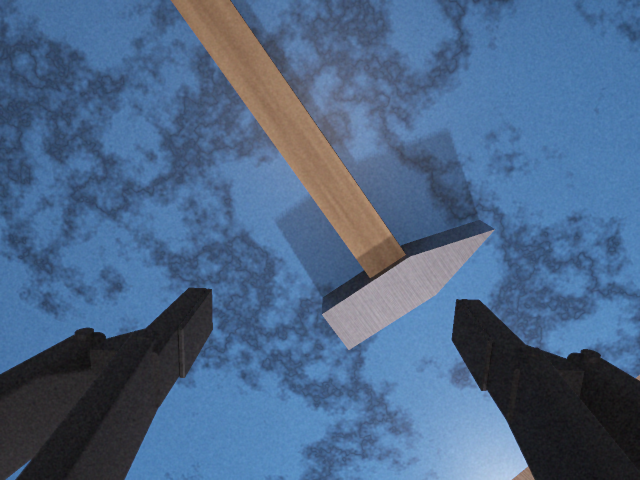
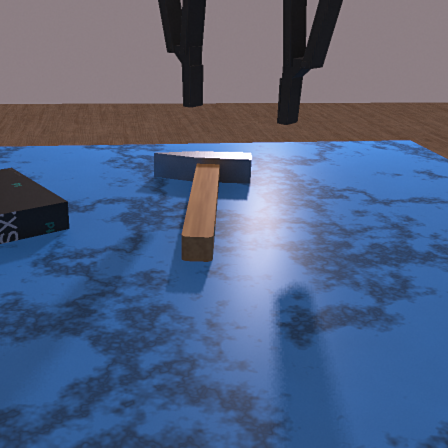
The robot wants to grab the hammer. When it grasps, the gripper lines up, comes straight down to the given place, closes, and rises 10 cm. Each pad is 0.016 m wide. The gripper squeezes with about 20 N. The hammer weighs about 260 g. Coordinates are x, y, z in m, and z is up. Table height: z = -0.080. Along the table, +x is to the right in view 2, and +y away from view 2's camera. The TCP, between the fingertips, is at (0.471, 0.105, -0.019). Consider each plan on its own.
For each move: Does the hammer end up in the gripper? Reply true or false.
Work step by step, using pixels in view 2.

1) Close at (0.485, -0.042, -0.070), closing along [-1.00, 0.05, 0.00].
Open fingertips: (191, 240) and (332, 247)
Their height above the table: 0.010 m
Way in: a finger hits the hammer at (190, 228).
Answer: false

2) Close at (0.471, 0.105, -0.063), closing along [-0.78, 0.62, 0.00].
Open fingertips: (196, 157) and (279, 177)
Their height above the table: 0.017 m
Way in: a finger hits the hammer at (201, 152).
Answer: false
